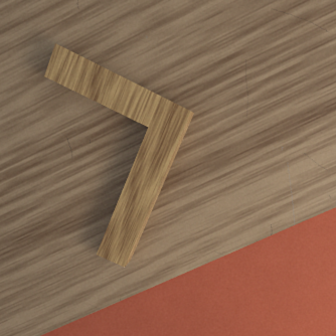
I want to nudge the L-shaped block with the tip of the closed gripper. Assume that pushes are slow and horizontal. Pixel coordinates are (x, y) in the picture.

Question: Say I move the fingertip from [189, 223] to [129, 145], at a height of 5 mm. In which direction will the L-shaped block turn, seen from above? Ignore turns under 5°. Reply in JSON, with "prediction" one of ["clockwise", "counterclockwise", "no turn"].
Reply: {"prediction": "no turn"}
